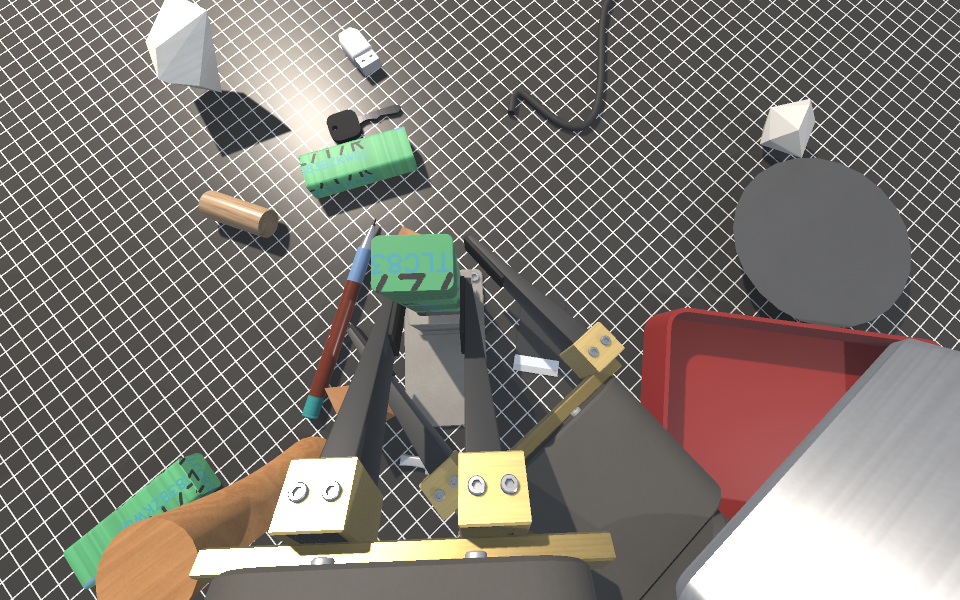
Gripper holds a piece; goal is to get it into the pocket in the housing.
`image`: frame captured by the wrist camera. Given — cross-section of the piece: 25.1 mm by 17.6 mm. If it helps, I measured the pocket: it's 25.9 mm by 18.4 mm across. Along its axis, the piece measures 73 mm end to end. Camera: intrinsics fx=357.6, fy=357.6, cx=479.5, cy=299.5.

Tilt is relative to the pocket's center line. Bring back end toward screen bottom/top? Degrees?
Toward screen top, 3°
